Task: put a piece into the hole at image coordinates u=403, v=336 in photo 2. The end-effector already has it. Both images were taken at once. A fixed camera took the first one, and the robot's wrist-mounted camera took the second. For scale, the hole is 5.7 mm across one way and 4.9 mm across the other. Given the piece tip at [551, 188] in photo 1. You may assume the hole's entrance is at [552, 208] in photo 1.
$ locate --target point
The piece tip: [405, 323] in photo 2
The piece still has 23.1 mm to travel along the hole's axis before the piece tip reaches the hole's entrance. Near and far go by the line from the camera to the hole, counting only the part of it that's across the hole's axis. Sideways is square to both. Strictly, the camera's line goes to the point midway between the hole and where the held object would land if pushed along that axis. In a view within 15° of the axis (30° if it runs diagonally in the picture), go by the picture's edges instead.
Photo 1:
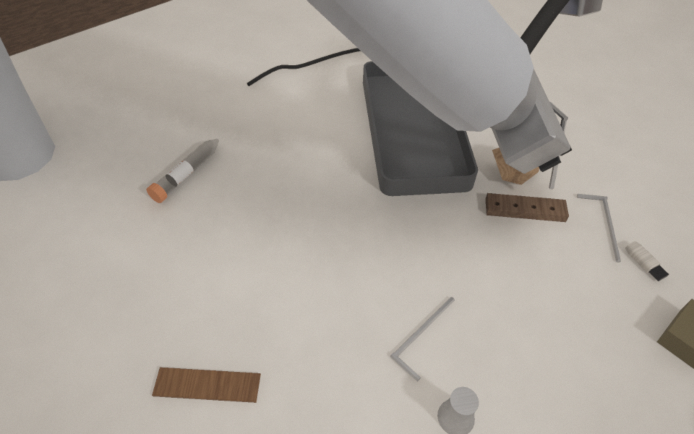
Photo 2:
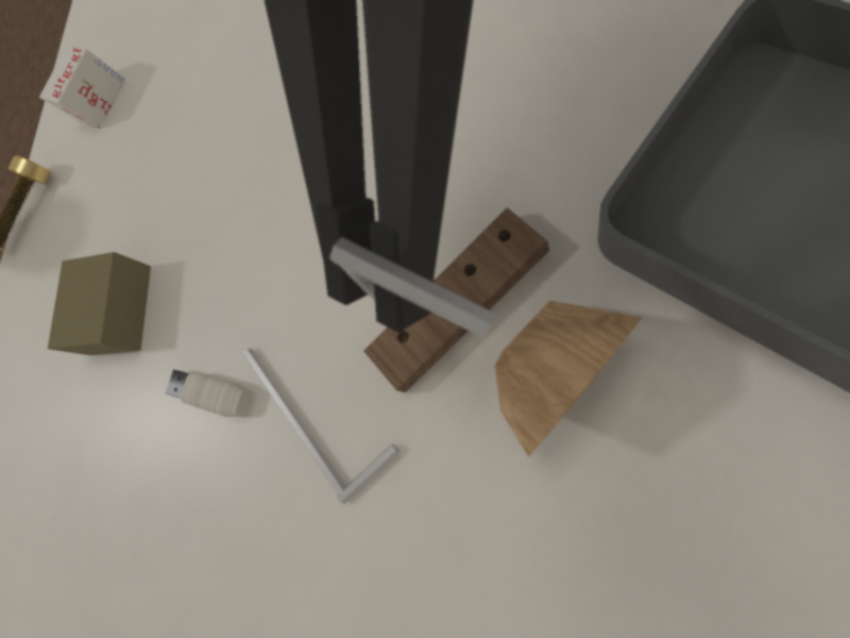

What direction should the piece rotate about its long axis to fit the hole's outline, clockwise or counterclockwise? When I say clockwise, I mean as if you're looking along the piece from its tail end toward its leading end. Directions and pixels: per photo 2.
Clockwise

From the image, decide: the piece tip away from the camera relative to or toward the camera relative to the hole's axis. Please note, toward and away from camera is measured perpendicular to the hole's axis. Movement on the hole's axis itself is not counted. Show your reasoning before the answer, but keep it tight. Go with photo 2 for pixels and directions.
Photo 2: leading end at [405, 323], hole at [403, 336]
Photo 1: leading end at [551, 188], hole at [552, 208]
Let g be the gap along the axis, d the offset away from photo 2's camera, and s the offset downward in photo 2
s ≈ -4.7 mm
In photo 2 it looks 1.2 mm out along the axis: 0.39 g + 0.92 d + 0.03 s = 1.2
In photo 1 it looks 18.2 mm out along the axis: 0.69 g - 0.53 d + 0.49 s = 18.2
Solving: g = 23.3 mm, d = -8.4 mm
Answer: Toward

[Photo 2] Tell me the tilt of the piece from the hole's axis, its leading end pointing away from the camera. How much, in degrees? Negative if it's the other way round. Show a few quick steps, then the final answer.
Leading end at [405, 323]
50 mm back along its center line: [379, 292]
If it were straight, that would be at [337, 282]
The difference has a component of 39.6 px toward the camera
At about 3.53 px/mm, that's 39.6 / 3.53 = 11.2 mm
Its tail end leans asin(11.2 / 50) = 13° that way, so its leading end points away from the camera
Answer: 13

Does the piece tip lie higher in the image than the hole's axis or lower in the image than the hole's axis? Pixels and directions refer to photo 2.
Higher

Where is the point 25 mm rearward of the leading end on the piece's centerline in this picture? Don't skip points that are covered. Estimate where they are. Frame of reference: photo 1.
[555, 167]

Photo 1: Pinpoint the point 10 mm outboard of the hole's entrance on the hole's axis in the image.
[555, 202]

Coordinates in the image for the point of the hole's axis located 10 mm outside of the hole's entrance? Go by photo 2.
[393, 331]

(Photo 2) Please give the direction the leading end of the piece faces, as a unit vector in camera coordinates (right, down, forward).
[0.09, 0.16, 0.98]

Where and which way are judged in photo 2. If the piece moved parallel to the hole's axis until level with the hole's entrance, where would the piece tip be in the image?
[426, 336]

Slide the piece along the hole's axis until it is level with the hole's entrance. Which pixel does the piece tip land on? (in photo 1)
[544, 202]
